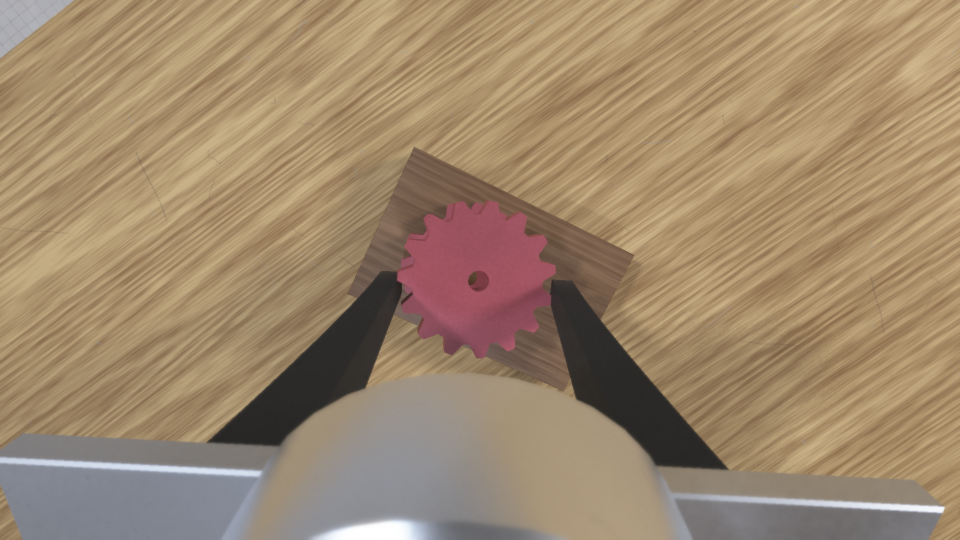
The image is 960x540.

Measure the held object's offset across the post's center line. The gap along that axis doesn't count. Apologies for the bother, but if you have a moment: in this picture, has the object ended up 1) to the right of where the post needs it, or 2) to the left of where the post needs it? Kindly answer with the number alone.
1

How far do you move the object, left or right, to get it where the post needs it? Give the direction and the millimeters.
2.4 mm left

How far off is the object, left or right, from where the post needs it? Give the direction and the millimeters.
2.4 mm right

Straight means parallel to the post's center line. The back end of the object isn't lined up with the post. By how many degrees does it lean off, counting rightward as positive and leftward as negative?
+6°

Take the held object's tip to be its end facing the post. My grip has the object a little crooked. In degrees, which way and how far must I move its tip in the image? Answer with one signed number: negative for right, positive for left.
-6°

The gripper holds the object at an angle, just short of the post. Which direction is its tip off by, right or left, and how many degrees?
Left, 6 degrees
